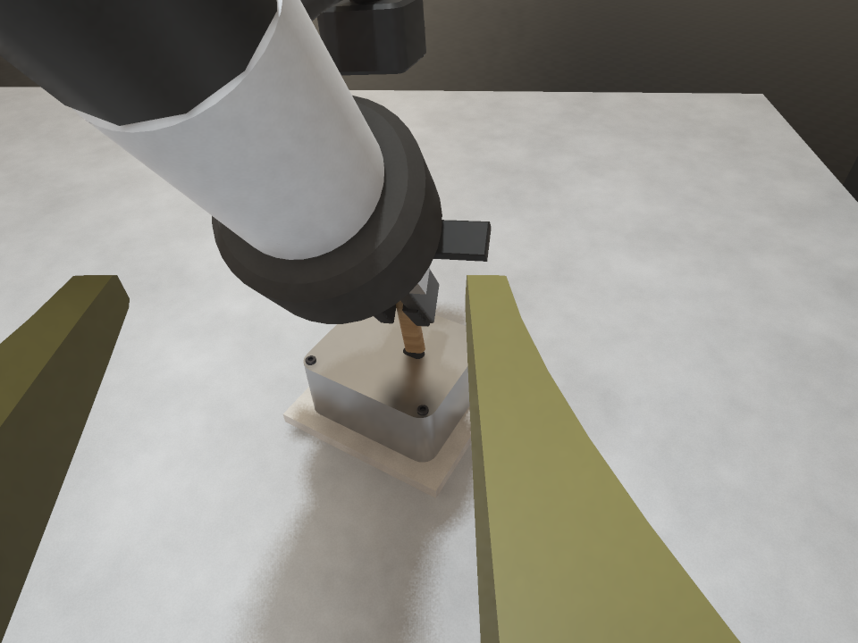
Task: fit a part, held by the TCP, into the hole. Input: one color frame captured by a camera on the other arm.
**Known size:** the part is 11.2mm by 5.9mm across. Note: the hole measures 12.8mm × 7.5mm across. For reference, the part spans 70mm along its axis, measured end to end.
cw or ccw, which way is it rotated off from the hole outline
ccw
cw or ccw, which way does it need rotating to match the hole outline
cw
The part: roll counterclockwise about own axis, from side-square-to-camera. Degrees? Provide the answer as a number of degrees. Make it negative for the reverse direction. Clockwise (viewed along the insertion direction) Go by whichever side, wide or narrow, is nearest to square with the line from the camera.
-22
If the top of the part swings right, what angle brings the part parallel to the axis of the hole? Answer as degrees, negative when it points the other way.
+6
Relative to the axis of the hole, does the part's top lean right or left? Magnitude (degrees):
left, 6°
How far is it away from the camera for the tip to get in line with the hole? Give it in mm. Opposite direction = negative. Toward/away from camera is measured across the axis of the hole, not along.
-0.8
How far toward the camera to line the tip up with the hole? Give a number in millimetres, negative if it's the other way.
+0.8
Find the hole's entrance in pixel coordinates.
(413, 352)
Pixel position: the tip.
(415, 349)
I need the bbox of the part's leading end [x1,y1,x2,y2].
[405, 344, 425, 353]
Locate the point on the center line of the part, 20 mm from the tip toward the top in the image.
(410, 323)
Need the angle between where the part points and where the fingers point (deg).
30°
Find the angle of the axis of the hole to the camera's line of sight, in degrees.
44°
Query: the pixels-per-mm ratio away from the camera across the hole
1.3
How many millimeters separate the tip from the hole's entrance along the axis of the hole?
1.6 mm
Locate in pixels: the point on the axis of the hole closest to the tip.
(413, 350)
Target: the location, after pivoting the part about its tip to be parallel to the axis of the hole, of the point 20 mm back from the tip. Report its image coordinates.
(413, 322)
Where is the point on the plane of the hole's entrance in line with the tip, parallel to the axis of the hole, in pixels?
(415, 351)
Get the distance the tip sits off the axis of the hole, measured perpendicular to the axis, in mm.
1.2 mm
